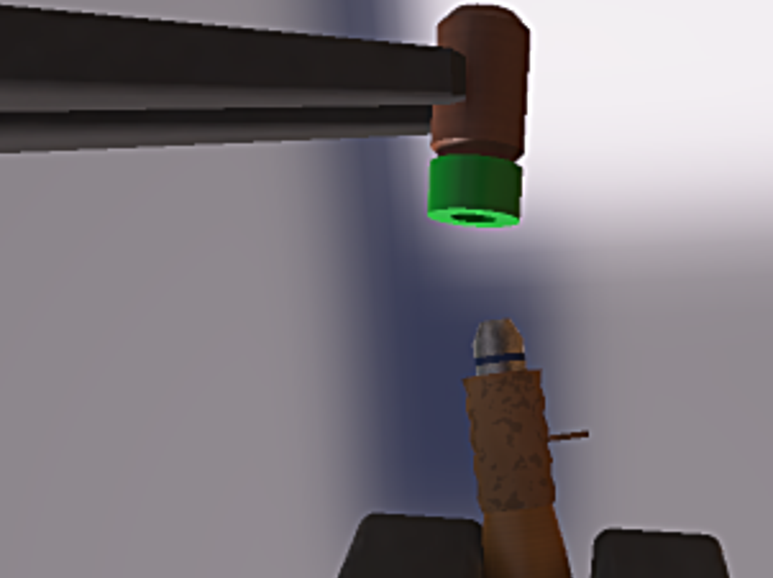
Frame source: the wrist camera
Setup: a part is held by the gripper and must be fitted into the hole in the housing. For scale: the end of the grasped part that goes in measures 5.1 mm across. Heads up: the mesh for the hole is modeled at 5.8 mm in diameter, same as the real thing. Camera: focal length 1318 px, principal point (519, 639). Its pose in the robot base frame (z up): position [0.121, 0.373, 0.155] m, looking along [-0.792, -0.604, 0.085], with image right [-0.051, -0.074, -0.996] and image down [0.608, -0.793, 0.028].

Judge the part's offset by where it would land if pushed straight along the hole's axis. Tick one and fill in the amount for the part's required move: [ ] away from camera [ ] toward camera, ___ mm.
Away from camera, 34 mm
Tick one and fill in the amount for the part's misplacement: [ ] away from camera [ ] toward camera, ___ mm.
Toward camera, 34 mm
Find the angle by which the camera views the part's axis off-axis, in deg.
84.8 degrees
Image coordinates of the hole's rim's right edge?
(496, 220)
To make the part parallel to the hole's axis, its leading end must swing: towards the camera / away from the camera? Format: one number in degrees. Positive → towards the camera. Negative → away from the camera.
-0.7
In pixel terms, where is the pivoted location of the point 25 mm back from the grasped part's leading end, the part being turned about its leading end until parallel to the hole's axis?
(480, 571)
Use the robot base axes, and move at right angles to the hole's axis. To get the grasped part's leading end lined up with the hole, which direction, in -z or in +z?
+z
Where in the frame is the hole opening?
(473, 218)
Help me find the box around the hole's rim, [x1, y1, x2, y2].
[450, 213, 496, 223]
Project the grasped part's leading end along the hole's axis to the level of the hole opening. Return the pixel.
(505, 155)
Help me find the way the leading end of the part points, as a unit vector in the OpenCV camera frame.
[-0.12, -0.98, -0.15]
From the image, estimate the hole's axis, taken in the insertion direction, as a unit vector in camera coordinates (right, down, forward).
[0.06, -0.99, -0.13]
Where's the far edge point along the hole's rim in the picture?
(473, 222)
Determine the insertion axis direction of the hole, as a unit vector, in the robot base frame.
[-0.50, 0.86, -0.10]
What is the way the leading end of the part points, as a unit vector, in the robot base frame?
[-0.48, 0.88, 0.08]
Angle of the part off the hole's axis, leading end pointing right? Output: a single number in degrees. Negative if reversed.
-10.6
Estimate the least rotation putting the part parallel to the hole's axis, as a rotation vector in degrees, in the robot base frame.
[-9, -5, 2]
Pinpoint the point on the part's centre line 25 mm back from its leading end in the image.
(525, 569)
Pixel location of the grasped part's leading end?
(495, 321)
